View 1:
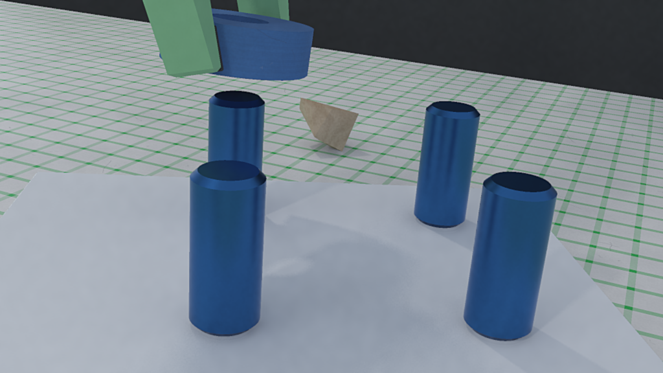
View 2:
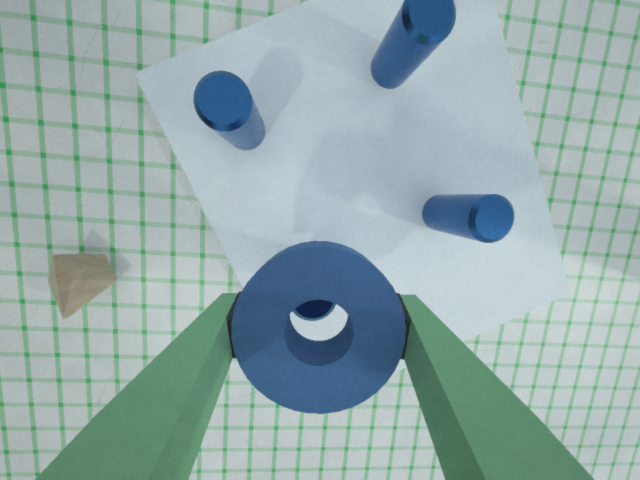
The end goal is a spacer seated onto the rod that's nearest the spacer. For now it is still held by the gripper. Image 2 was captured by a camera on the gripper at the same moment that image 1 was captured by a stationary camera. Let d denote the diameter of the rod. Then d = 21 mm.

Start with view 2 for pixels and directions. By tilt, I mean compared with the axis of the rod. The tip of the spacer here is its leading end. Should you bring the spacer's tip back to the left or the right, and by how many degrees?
The left, 4°
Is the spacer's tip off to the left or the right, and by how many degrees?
The right, 4°
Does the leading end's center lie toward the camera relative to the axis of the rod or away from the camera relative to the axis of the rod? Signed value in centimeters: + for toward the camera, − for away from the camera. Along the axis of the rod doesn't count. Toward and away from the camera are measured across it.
-0.10
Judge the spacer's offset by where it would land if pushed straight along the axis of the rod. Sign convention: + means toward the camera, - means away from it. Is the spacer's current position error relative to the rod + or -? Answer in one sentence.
The error is -.
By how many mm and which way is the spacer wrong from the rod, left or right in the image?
1.3 mm right
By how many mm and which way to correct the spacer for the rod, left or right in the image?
1.3 mm left
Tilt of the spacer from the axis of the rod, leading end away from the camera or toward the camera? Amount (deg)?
away, 4 degrees
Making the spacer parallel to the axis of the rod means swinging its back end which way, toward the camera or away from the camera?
away
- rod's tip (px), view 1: (237, 95)
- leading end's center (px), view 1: (234, 65)
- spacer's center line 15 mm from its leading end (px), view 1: (238, 24)
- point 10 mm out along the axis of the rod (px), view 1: (237, 69)
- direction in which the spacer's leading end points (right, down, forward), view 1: [-0.14, 0.95, 0.29]
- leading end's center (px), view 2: (318, 313)
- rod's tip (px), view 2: (313, 299)
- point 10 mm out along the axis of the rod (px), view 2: (314, 309)
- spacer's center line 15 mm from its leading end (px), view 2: (318, 330)
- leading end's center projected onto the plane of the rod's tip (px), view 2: (316, 301)
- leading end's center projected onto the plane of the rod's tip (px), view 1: (233, 96)
